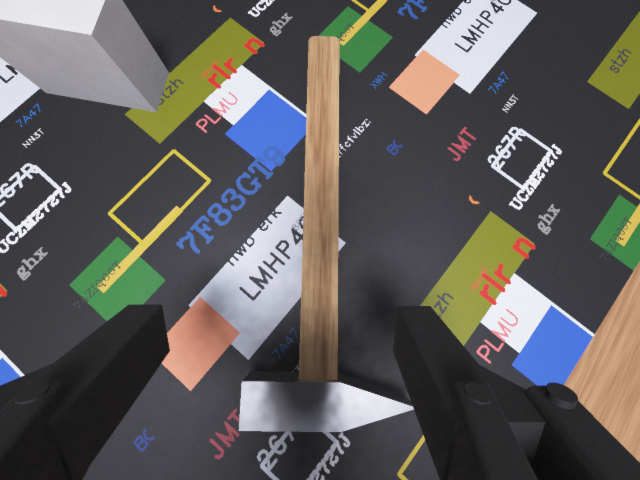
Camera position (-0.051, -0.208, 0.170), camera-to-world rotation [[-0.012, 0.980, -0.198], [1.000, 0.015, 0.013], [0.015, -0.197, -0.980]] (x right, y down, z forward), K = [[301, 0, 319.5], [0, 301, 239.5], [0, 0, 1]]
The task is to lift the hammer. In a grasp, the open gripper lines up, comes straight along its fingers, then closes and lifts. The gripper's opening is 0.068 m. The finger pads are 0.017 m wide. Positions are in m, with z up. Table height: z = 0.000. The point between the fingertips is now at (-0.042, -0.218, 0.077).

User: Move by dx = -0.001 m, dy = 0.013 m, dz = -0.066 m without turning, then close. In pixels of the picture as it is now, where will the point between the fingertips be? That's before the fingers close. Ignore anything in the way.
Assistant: (321, 316)

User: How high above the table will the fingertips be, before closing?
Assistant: 0.011 m

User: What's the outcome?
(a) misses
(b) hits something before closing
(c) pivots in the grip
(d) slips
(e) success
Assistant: e
